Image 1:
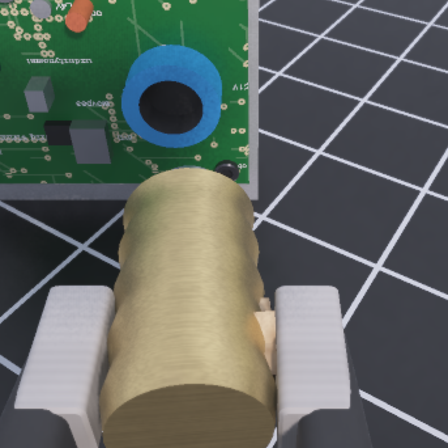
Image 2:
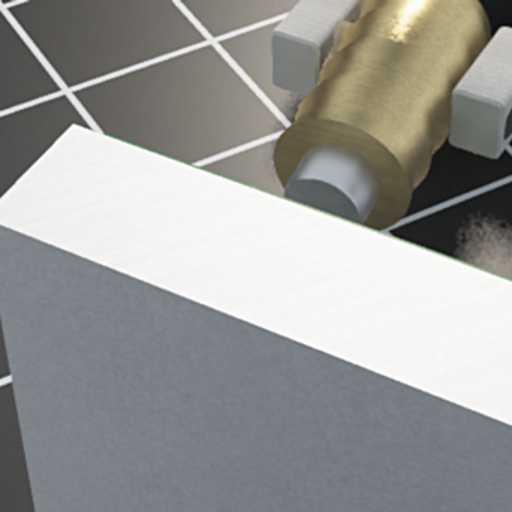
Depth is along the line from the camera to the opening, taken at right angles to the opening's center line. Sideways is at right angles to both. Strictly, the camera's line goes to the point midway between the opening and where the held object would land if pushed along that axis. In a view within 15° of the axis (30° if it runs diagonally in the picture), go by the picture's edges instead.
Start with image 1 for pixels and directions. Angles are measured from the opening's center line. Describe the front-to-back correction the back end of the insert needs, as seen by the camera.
Leaning away from the camera
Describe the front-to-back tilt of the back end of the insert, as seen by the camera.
Leaning toward the camera
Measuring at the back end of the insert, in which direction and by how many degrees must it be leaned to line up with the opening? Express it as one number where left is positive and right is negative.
+4.2°
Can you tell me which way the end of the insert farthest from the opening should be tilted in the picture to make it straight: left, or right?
Left
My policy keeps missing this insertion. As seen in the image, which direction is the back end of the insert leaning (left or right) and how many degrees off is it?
Right, 4.2 degrees
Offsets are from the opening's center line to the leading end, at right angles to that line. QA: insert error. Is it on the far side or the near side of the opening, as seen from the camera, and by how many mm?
Near side, 2.1 mm
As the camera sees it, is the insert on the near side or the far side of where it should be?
the near side
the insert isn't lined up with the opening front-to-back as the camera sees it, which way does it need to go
back, away from the camera
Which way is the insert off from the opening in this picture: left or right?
right
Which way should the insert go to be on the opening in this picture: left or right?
left
